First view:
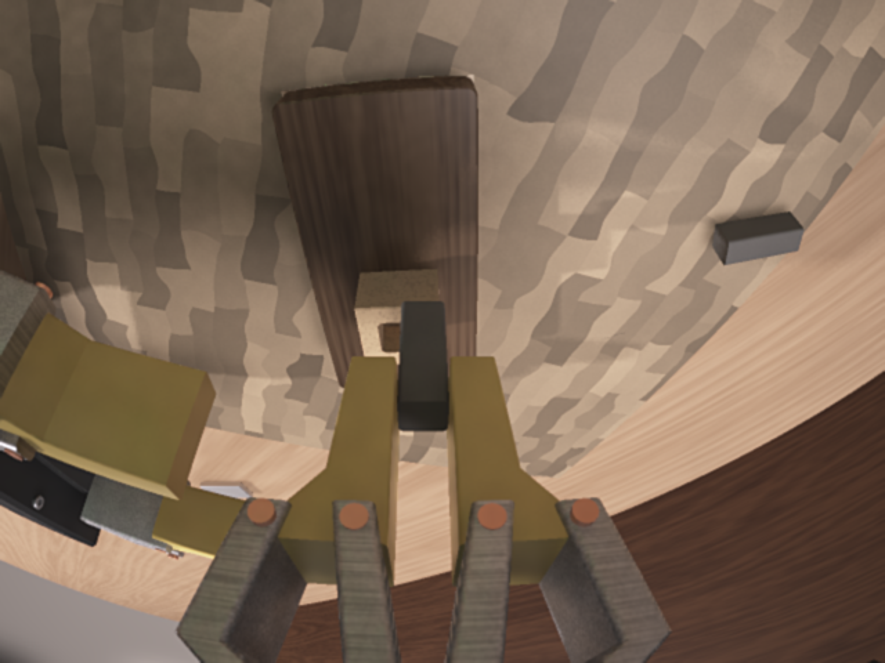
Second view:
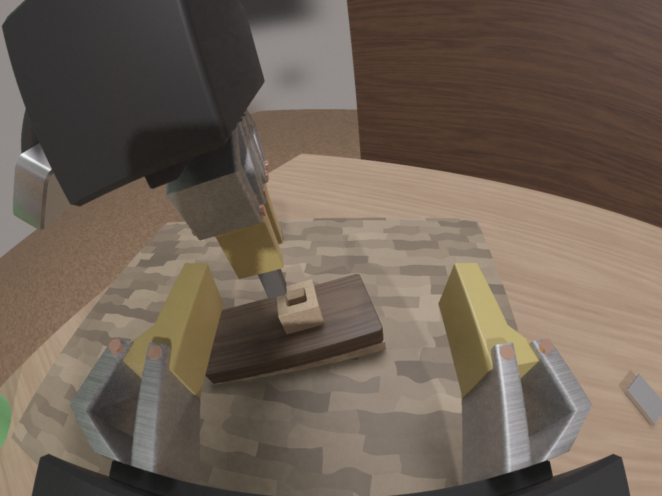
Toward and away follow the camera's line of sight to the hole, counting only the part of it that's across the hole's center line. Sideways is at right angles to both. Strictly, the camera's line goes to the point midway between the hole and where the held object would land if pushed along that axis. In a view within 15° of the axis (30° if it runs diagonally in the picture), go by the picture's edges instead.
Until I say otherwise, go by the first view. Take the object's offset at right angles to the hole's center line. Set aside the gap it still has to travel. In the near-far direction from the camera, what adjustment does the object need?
Move it farther from the camera.

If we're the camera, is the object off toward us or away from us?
toward us

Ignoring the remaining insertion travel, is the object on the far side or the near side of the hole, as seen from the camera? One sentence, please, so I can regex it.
It is on the near side.

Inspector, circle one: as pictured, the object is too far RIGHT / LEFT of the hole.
Right

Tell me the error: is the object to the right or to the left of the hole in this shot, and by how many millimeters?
To the right, 6.0 millimeters

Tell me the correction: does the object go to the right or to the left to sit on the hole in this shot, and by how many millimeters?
To the left, 6.0 millimeters
